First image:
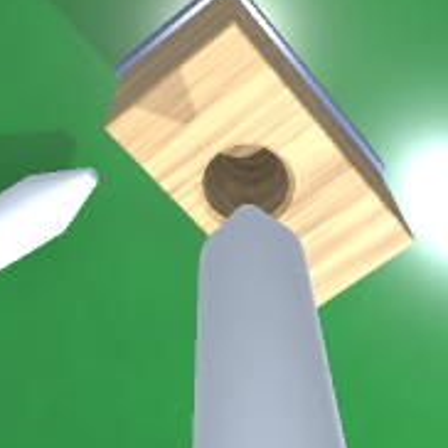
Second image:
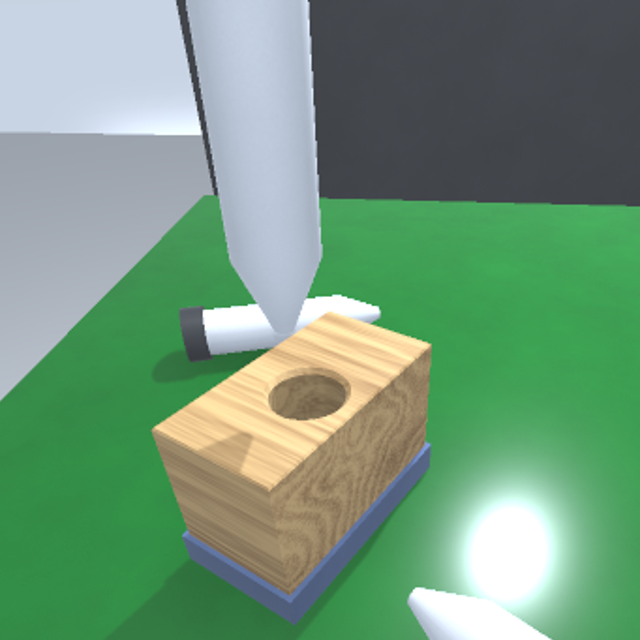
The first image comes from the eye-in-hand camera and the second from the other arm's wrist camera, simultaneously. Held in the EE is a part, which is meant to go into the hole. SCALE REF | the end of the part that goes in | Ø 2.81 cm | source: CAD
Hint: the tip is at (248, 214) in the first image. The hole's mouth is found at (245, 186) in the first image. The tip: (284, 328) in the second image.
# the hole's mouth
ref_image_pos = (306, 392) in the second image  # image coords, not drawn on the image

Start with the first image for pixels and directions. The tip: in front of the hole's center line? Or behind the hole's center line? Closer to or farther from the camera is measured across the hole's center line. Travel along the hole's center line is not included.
in front
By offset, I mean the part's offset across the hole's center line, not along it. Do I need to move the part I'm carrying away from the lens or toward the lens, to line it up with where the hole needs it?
I need to move it away from the lens.
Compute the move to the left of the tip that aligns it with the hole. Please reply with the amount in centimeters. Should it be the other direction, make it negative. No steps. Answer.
-0.02
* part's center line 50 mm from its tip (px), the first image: (257, 324)
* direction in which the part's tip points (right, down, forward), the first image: [-0.02, -0.41, 0.91]
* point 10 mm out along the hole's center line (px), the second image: (304, 369)
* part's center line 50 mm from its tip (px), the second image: (266, 168)
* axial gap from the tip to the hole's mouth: 2.81 cm
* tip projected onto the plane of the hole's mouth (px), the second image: (293, 395)
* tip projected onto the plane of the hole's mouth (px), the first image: (243, 172)
